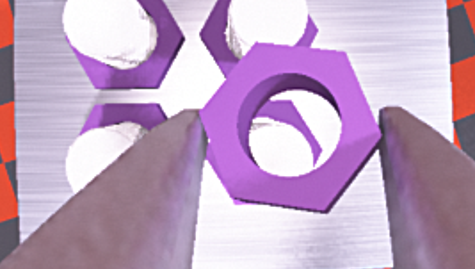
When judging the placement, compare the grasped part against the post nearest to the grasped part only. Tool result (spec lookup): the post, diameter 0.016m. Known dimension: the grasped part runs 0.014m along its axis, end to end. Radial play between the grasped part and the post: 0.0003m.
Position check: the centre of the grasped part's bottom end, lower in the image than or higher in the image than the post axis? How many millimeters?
6 mm higher
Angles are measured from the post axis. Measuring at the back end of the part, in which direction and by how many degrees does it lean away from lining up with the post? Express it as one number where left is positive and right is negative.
+11°
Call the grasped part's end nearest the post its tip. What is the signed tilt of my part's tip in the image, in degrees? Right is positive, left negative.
11°
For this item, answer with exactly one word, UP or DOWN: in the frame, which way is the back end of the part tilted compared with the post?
UP
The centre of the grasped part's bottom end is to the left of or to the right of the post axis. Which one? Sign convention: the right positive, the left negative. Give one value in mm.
3
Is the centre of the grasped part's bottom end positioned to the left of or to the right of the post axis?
right
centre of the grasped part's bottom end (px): (296, 136)
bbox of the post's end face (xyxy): [237, 126, 310, 199]
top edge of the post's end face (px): (274, 125)
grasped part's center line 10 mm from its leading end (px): (290, 127)
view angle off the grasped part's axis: 10°
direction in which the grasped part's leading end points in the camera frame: [0.12, 0.30, 0.95]
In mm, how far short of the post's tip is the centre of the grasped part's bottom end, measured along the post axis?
Unclear when looking along the axis: probably 3 to 18 mm. A side view would help.
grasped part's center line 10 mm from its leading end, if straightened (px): (302, 139)
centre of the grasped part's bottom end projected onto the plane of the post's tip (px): (288, 134)
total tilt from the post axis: 16°
